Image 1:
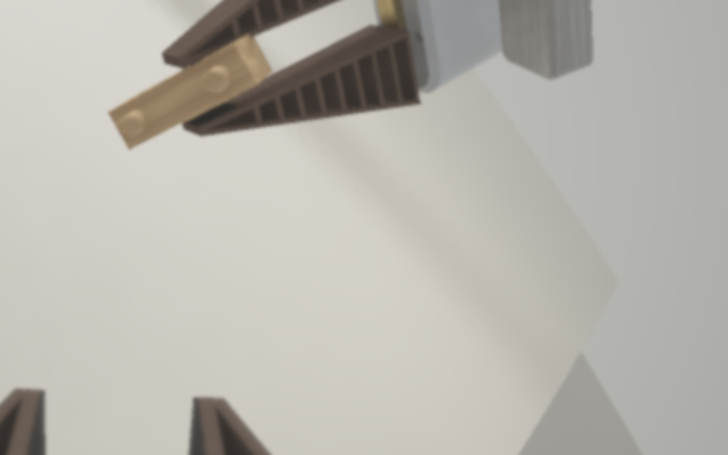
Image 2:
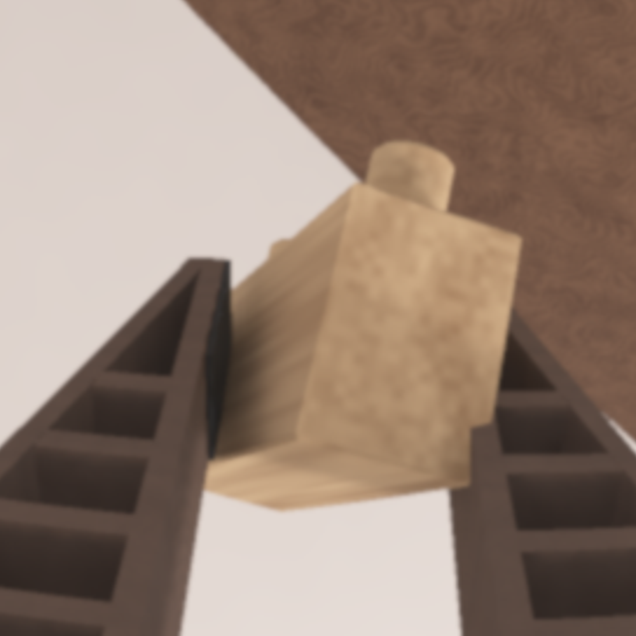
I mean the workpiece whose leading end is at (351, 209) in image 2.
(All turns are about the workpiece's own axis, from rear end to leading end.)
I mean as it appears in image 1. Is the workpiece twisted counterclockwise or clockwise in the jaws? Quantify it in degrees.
counterclockwise, 19 degrees
